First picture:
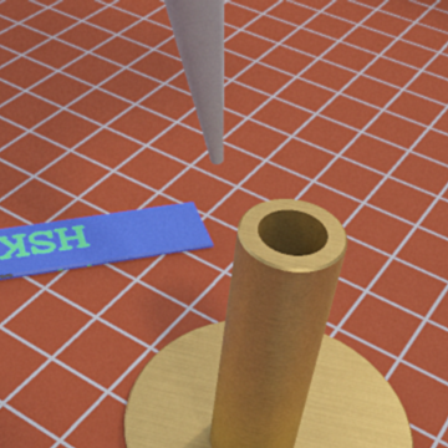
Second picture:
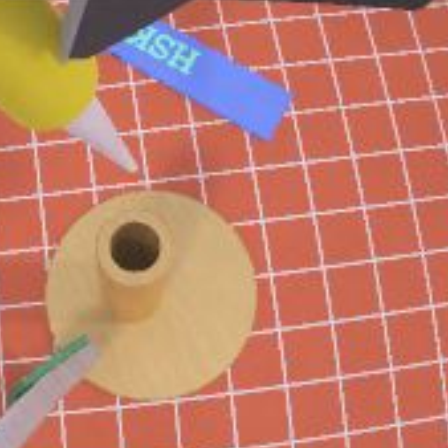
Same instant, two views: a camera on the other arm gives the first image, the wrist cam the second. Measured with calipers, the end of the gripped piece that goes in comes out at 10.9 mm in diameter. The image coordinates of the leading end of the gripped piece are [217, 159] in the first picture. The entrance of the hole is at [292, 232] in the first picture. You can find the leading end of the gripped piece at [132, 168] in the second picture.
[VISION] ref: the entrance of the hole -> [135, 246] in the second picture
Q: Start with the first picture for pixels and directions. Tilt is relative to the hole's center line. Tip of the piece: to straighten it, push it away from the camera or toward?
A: Toward

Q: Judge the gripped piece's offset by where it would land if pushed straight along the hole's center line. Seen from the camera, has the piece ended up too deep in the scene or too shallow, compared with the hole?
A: Too deep

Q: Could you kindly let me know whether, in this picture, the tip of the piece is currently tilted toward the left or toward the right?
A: The tip is tilted toward the right.

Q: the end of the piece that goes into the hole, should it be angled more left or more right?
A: left

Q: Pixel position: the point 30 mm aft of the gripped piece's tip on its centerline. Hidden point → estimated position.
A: [196, 13]

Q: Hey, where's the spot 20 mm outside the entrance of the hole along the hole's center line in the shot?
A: [313, 128]

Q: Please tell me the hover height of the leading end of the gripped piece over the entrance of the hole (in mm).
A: 6 mm

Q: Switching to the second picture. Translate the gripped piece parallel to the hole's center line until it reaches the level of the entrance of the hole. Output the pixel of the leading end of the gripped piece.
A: [132, 176]

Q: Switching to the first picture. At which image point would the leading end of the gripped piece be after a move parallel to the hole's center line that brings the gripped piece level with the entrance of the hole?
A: [214, 188]
